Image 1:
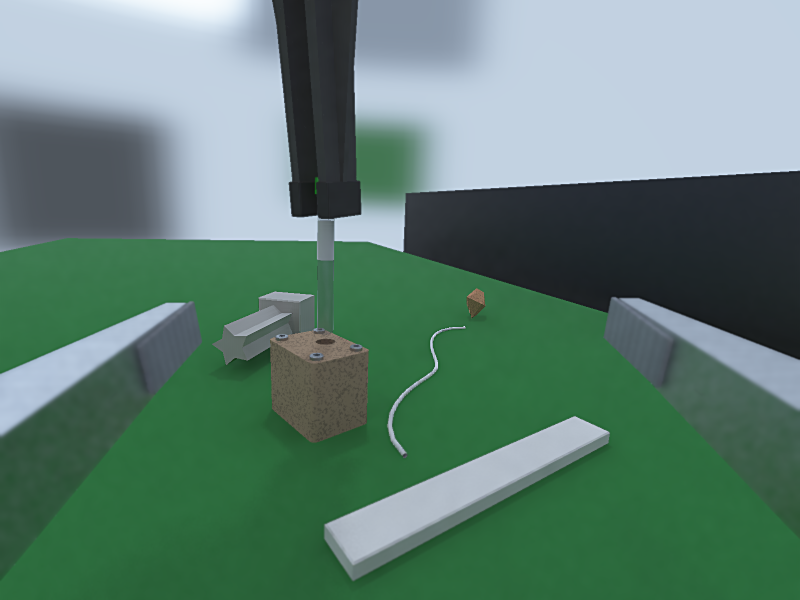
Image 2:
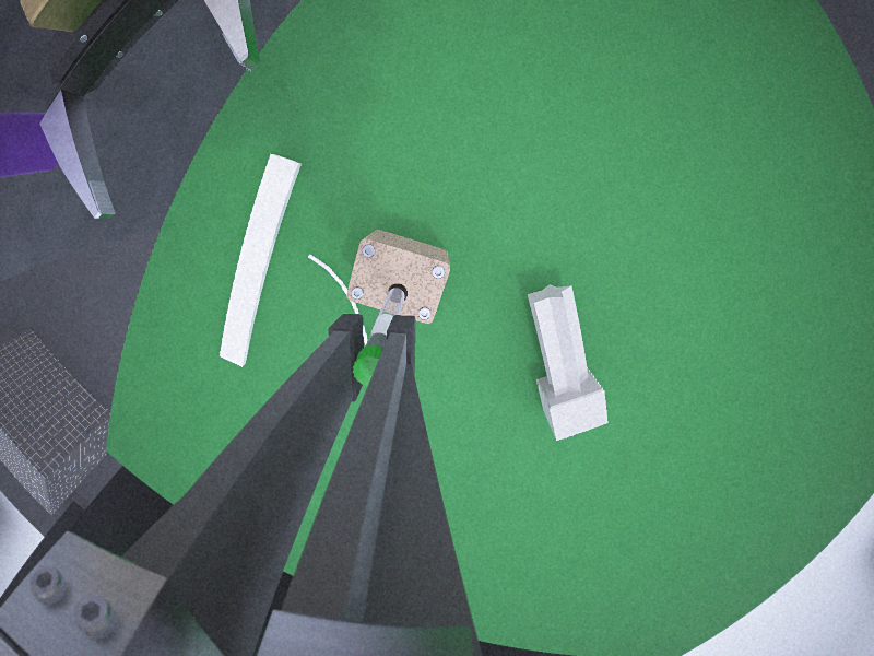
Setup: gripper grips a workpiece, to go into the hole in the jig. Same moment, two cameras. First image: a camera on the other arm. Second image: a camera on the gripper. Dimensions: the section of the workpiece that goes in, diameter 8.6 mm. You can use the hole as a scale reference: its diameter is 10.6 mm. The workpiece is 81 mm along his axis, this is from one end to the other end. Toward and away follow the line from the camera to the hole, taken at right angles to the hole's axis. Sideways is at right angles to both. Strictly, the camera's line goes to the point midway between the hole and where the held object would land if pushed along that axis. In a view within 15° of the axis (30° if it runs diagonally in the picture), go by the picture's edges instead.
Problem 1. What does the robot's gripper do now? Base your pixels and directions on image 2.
It's lined up and straight, so slide it straight in.
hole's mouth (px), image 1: (325, 341)
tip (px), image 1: (325, 332)
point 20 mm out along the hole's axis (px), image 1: (325, 305)
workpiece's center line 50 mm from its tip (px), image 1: (325, 239)
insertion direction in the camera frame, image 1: [-0.04, 0.98, 0.21]
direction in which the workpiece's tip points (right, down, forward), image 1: [-0.04, 0.98, 0.21]
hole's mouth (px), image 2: (397, 293)
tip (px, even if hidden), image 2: (396, 295)
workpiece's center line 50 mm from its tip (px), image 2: (382, 333)
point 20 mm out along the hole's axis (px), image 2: (393, 305)
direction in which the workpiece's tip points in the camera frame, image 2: [0.00, -0.37, 0.93]
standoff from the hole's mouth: 5.1 mm
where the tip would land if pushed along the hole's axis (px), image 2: (397, 292)
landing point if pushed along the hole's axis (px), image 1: (325, 341)
